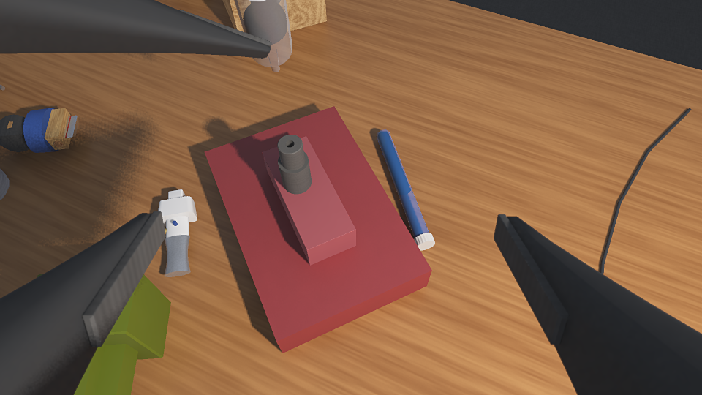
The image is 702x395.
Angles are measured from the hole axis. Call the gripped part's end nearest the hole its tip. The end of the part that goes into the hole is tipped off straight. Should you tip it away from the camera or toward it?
toward
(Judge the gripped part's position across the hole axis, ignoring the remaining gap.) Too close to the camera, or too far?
Too far.
